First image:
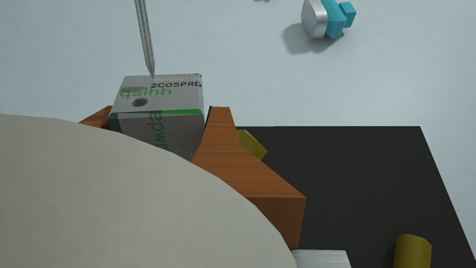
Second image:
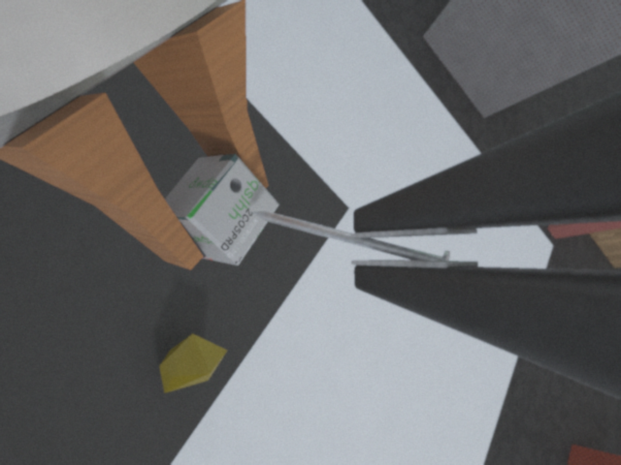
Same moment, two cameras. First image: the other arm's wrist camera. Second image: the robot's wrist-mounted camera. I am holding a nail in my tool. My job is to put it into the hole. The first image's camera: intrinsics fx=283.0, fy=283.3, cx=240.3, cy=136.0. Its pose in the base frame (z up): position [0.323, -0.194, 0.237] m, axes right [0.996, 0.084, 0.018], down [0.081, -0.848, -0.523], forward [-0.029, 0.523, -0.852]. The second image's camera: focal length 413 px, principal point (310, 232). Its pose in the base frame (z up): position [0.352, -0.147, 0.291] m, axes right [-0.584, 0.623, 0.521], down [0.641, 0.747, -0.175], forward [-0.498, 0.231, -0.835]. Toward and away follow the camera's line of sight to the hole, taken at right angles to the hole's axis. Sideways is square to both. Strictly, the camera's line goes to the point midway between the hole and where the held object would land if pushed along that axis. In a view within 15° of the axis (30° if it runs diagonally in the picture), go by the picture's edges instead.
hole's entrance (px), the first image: (138, 101)

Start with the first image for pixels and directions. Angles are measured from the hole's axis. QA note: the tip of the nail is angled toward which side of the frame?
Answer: Left

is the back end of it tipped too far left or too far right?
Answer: right
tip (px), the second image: (252, 212)
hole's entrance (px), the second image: (236, 185)

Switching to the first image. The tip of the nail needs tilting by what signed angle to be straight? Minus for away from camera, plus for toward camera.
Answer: -19°

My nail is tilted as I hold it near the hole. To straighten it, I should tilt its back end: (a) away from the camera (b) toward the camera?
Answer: b

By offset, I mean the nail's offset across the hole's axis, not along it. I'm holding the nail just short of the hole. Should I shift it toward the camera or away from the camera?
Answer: I should shift it toward the camera.

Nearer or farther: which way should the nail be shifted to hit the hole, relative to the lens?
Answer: Nearer
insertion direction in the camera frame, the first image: [-0.02, 0.77, 0.63]
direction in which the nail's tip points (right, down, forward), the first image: [0.06, 0.94, 0.35]
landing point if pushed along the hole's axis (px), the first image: (154, 86)

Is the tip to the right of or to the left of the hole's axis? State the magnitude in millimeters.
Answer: 5.6 mm right
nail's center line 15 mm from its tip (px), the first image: (144, 30)
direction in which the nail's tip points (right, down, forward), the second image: [-0.86, -0.23, 0.45]
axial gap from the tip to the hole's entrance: 2.6 mm
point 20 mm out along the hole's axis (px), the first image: (123, 36)
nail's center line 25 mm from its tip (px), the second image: (317, 229)
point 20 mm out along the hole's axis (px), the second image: (276, 184)
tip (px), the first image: (153, 79)
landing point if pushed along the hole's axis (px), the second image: (247, 212)
